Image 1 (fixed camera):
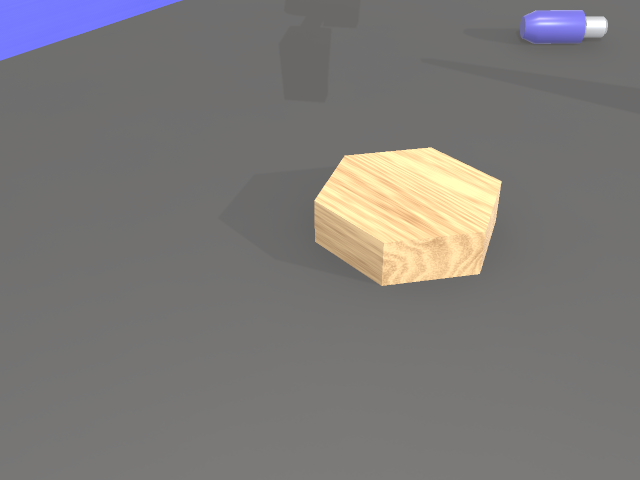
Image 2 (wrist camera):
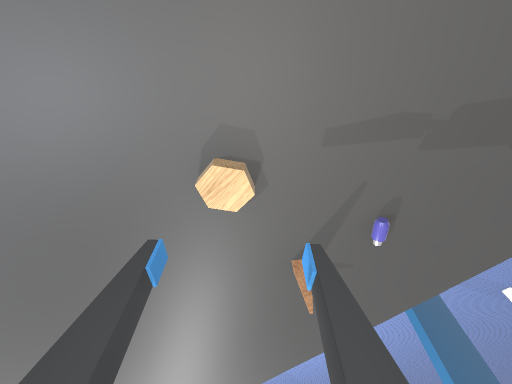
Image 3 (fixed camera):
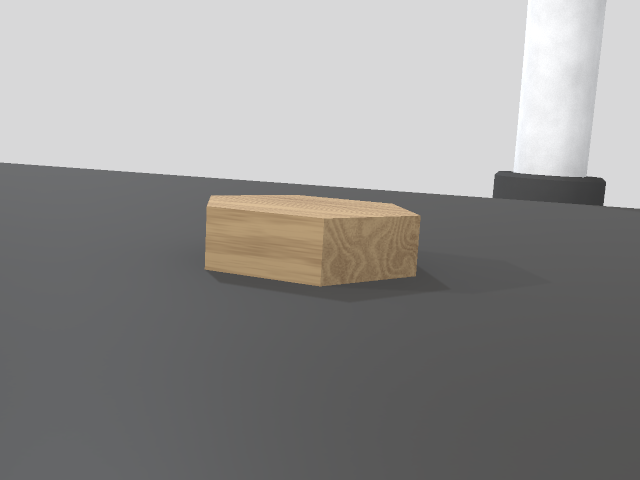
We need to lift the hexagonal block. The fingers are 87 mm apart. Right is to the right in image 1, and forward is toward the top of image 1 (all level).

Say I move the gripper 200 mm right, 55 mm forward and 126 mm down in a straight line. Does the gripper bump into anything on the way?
No
